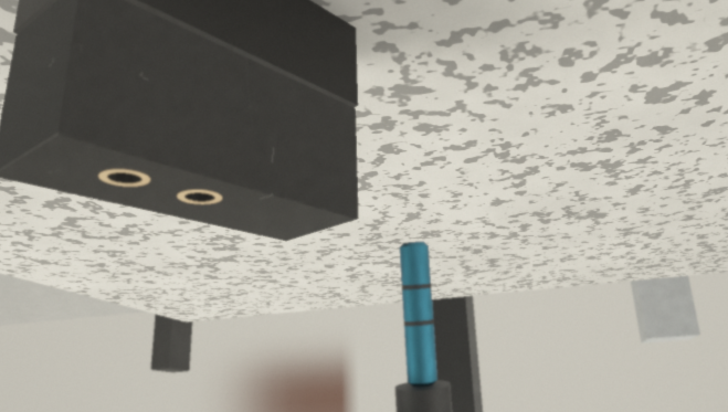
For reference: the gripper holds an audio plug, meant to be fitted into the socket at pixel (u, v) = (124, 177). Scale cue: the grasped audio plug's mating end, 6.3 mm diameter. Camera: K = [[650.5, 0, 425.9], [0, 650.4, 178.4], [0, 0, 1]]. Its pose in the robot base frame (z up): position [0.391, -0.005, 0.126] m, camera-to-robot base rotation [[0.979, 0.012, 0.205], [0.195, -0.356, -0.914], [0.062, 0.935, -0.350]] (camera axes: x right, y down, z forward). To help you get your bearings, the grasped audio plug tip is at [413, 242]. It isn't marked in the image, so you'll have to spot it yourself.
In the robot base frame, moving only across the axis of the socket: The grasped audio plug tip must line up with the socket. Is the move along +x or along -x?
-x
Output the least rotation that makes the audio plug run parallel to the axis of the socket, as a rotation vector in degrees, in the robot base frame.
[-12, -3, 0]
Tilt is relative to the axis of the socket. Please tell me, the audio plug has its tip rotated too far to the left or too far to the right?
Too far to the left.
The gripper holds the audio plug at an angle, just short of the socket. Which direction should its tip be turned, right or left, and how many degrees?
Right, 3.0 degrees
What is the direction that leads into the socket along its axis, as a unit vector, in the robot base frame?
[0.00, 0.00, -1.00]
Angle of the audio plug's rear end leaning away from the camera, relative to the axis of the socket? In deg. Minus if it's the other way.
12.3
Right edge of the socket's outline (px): [142, 178]
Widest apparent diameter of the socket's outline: 35 px
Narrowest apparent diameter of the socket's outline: 11 px
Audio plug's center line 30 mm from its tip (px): [422, 385]
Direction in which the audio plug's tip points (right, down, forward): [-0.06, -0.99, 0.14]
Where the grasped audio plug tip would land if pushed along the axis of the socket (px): [410, 181]
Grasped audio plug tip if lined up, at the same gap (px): [117, 244]
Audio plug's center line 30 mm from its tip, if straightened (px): [421, 387]
